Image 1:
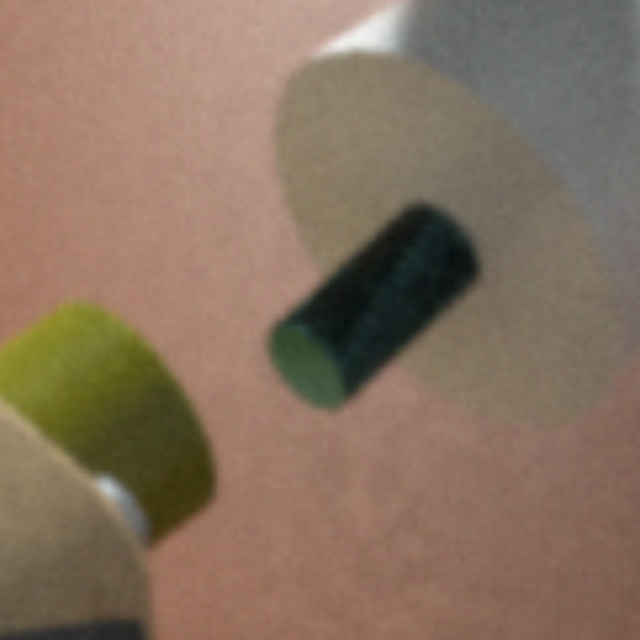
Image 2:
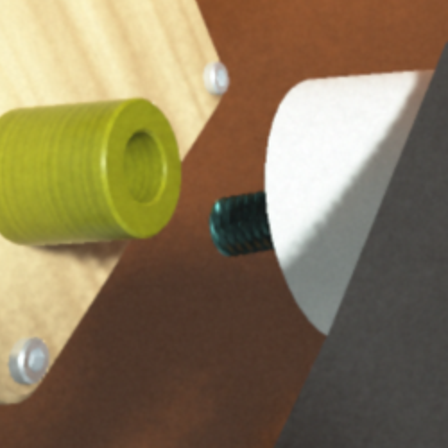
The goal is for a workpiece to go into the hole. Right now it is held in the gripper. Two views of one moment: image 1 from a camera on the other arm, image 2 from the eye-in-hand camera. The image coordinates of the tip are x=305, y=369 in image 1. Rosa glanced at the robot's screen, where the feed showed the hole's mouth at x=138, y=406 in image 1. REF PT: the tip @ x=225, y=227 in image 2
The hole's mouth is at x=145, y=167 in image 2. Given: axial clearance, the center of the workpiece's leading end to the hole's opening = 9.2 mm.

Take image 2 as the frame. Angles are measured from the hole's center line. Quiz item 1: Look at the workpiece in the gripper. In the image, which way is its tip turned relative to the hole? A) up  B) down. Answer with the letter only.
B
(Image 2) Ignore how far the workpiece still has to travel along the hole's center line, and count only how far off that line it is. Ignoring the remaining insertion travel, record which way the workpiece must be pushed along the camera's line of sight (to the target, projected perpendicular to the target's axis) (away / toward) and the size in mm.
Toward, 2.3 mm
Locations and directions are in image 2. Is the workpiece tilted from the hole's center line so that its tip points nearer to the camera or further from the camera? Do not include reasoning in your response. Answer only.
further
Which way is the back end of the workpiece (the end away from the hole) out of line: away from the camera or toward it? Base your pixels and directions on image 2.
Toward it
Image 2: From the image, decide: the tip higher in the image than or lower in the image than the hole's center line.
lower
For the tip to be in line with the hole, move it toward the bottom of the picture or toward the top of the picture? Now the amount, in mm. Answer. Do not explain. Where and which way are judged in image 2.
up, 8.4 mm
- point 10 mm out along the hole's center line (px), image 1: x=239, y=334
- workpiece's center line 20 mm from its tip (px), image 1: x=478, y=212
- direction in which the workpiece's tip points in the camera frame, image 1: [-0.65, 0.67, -0.36]
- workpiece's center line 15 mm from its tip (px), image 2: x=331, y=209
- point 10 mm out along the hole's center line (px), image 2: x=218, y=161
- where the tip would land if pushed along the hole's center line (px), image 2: x=158, y=231
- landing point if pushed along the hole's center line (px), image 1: x=209, y=437
